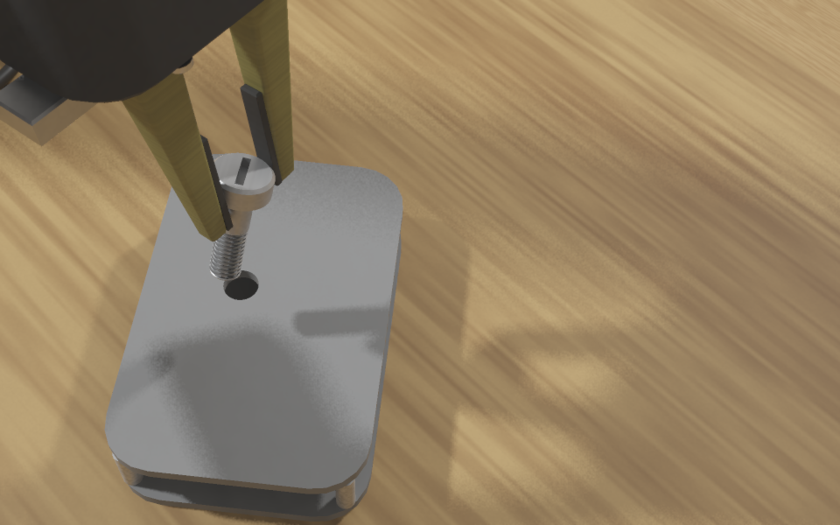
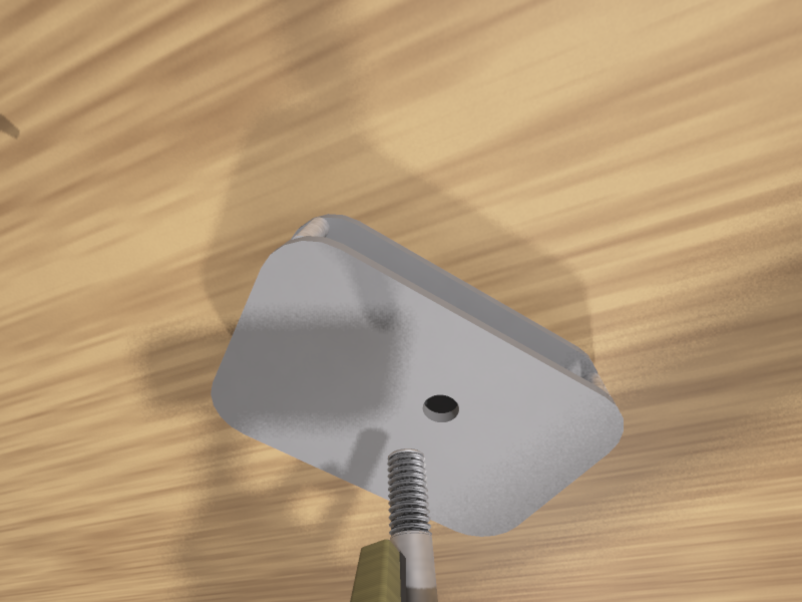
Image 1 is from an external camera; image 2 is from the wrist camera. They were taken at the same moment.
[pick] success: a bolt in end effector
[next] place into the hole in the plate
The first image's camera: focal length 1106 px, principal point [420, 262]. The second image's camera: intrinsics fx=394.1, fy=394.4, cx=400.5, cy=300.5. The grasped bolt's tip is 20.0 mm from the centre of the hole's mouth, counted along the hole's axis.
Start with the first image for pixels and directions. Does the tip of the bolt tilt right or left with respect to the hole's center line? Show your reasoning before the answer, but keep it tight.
Tip at [224, 270]
30 mm back along its center line: [242, 176]
If it were straight, that would be at [210, 196]
The difference has a component of 34.9 px right
At about 4.44 px/mm, that's 34.9 / 4.44 = 7.9 mm
Its tail end leans asin(7.9 / 30) = 15° that way, so its tip points left
Answer: Left

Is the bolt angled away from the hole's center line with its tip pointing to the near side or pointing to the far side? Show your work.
Tip at [224, 270]
30 mm back along its center line: [242, 176]
If it were straight, that would be at [210, 196]
The difference has a component of 19.5 px to the far side
At about 3.45 px/mm, that's 19.5 / 3.45 = 5.7 mm
Its tail end leans asin(5.7 / 30) = 11° that way, so its tip points to the near side
Answer: Near side

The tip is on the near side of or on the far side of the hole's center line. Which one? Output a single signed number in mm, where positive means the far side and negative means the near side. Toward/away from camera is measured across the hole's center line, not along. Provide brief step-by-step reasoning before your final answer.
The first image: tip at [224, 270], hole at [241, 285]
The second image: tip at [405, 456], hole at [440, 408]
Let g be the gap along the axis, d the offset away from the first image's camera, and s the offset to the right in the first image
s ≈ -3.4 mm
In the first image it looks 4.2 mm out along the axis: 0.55 g + 0.83 d + 0.01 s = 4.2
In the second image it looks -7.2 mm across the axis (right is positive): 0.98 d - 0.21 s = -7.2
Solving: g = 19.9 mm, d = -8.1 mm
Answer: -8.1
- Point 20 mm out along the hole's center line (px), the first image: [233, 242]
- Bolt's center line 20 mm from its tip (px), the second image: [412, 569]
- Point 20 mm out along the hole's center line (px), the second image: [440, 474]
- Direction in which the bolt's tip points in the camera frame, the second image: [-0.05, -0.70, 0.71]
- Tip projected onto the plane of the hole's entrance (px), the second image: [412, 392]
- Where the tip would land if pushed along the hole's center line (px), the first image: [233, 312]
